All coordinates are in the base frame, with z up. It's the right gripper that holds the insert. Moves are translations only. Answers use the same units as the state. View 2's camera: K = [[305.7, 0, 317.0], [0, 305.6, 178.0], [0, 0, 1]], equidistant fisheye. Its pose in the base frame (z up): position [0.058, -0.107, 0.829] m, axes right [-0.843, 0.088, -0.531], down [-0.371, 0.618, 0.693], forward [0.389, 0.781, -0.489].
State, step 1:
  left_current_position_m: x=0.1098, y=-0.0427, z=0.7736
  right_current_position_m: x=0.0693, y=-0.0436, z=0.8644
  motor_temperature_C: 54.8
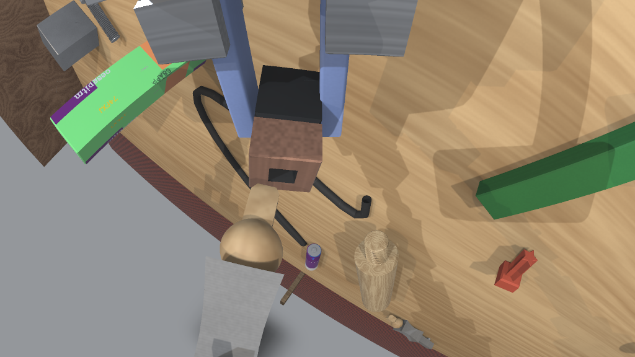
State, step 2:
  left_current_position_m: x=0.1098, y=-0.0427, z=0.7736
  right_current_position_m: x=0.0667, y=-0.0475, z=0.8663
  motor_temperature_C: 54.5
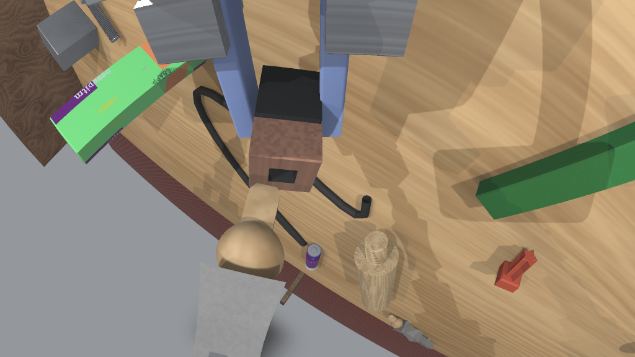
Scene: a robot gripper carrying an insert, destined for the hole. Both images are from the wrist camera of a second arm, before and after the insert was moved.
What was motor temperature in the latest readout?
54.5 C
